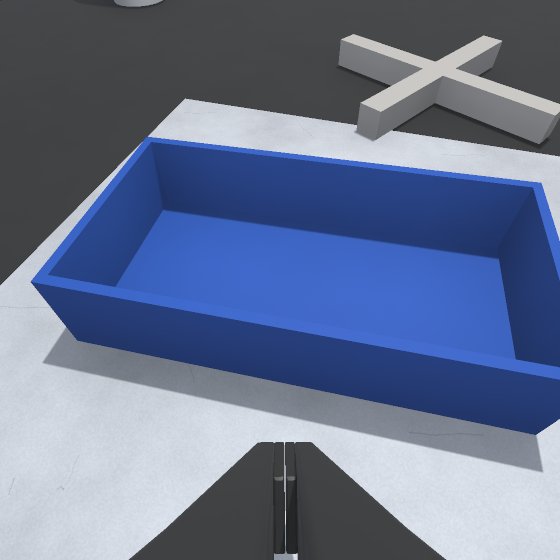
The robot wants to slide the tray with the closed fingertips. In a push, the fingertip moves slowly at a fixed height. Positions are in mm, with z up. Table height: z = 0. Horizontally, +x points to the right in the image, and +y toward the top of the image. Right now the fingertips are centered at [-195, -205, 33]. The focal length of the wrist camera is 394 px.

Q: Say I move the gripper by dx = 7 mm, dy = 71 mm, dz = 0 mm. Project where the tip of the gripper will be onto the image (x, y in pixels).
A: [303, 264]

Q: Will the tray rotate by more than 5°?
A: No.

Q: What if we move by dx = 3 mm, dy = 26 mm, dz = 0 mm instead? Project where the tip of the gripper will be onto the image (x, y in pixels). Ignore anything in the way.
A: [293, 376]

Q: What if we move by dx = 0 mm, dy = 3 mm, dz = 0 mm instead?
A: [284, 459]
